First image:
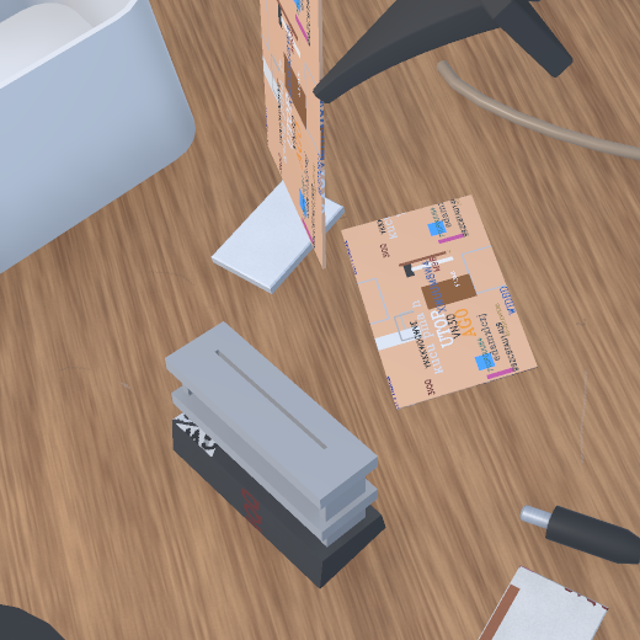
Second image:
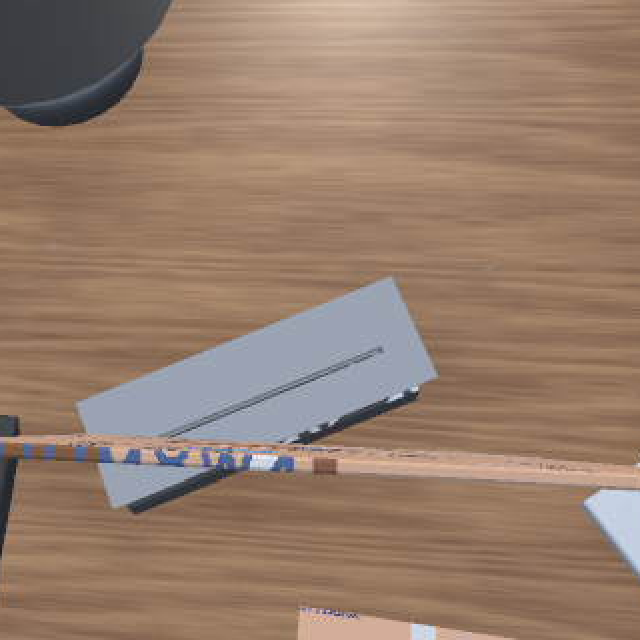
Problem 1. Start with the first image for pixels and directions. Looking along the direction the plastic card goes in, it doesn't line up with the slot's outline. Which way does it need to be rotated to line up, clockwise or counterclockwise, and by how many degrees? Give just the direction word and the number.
counterclockwise 24
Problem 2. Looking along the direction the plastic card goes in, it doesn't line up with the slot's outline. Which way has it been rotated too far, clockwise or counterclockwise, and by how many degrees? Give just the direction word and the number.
clockwise 24
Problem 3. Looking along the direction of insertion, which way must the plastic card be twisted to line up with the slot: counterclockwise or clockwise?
counterclockwise
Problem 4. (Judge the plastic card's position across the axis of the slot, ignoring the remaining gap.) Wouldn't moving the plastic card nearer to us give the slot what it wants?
Yes
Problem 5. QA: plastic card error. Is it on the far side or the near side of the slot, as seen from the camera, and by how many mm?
Far side, 3.0 mm
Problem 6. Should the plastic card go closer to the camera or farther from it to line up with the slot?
Closer
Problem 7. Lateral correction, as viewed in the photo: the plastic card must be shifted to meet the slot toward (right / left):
Left
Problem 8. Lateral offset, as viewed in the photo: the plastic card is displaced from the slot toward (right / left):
Right
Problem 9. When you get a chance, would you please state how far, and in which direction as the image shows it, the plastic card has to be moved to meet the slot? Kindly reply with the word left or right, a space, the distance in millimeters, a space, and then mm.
left 11.9 mm
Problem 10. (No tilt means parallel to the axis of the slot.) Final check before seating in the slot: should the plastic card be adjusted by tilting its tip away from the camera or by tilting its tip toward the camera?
It should be adjusted by tilting its tip 3° away from the camera.
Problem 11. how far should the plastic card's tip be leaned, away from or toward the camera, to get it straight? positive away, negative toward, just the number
+3°
